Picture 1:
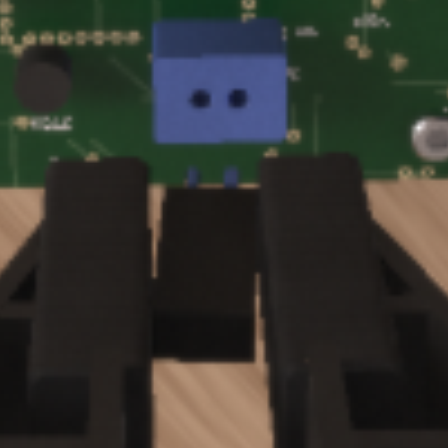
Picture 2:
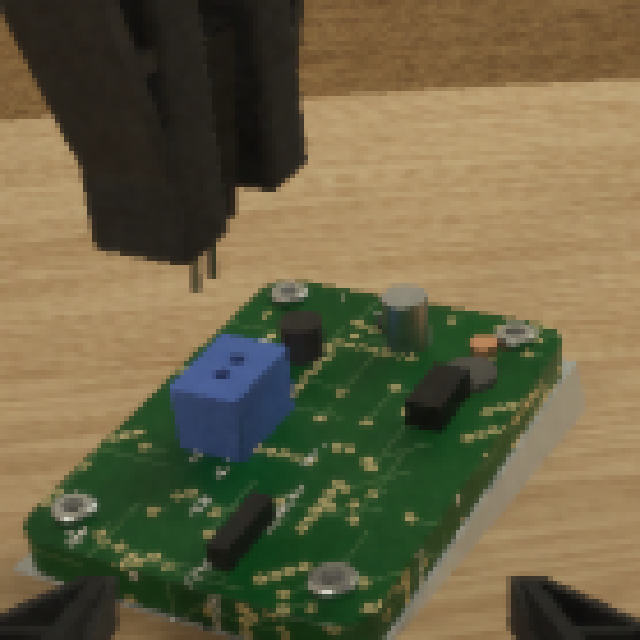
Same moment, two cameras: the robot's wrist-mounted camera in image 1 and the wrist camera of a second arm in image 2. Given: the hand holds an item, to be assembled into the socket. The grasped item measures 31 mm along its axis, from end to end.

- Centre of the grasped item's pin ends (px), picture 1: (212, 174)
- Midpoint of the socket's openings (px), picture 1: (220, 99)
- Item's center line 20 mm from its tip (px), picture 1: (206, 275)
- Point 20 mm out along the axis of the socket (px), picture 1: (228, 204)
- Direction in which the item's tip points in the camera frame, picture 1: [0.06, -0.39, 0.92]
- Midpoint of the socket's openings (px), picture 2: (228, 366)
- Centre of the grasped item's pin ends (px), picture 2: (203, 283)
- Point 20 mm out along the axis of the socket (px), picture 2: (206, 213)
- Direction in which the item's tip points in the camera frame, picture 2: [0.00, 0.86, 0.51]
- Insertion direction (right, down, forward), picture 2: [0.10, 0.85, 0.51]
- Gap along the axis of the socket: 10.1 mm
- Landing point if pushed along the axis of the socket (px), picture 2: (215, 358)
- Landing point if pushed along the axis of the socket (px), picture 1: (209, 123)

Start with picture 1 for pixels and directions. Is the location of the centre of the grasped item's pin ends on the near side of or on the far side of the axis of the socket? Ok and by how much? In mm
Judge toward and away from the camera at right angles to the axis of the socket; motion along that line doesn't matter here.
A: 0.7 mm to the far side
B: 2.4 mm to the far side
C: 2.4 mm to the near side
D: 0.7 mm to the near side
B

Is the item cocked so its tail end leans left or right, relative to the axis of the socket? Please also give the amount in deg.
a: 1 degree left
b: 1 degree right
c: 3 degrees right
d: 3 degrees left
d

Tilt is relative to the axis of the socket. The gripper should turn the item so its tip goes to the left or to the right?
So the tip goes to the left.

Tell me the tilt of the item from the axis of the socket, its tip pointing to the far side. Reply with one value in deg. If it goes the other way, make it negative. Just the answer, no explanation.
5

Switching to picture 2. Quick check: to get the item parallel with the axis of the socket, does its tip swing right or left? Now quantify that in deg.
Unclear from this view: somewhere between 15 degrees left and 15 degrees right. I'd look again from closer, or from another side.
